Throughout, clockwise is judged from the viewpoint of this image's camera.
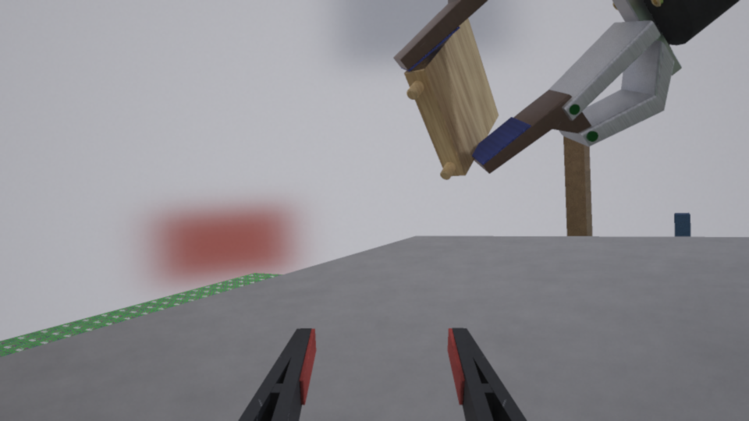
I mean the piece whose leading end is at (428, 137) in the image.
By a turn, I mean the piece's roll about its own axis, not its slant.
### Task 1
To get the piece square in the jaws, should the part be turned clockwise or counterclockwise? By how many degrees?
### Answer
Counterclockwise, 18.9°
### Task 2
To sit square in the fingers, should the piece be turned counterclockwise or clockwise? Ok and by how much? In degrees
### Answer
Counterclockwise, 18.9°
